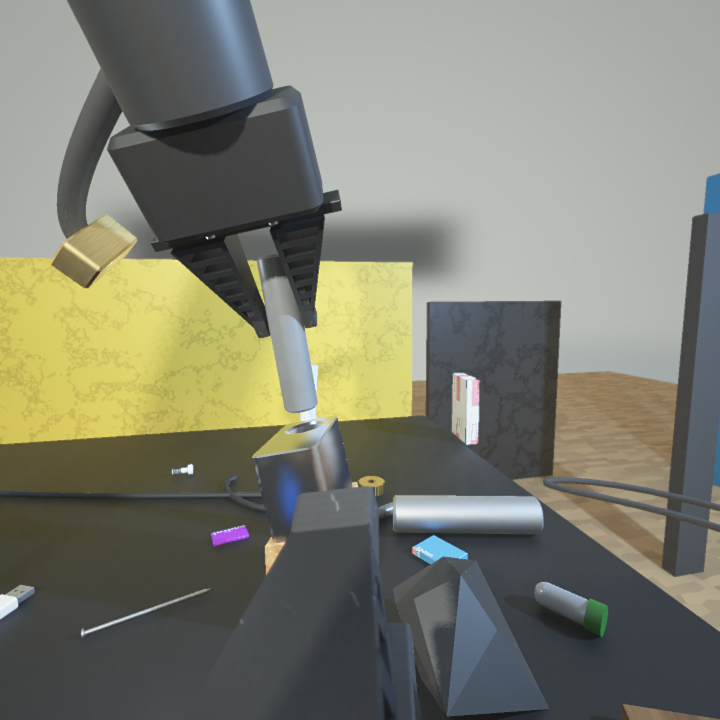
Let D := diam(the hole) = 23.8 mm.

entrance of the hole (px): [304, 427]
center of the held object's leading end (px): [301, 408]
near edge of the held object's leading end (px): [302, 412]
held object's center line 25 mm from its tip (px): [295, 373]
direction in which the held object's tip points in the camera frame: [0.15, 0.98, 0.16]
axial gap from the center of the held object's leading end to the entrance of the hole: 12.4 mm
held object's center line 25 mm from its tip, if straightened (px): [293, 373]
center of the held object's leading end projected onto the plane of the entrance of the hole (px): [305, 425]

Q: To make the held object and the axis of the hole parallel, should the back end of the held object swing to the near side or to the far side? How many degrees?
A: 4° to the far side

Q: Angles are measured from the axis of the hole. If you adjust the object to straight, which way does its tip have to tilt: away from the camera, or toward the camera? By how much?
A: Toward the camera, 4 degrees

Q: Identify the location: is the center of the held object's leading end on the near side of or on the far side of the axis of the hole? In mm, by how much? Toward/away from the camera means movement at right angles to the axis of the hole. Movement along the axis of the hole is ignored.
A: Unclear from this view: probably between 2.0 mm to the far side and 15.0 mm to the far side. A closer look or another angle would help.
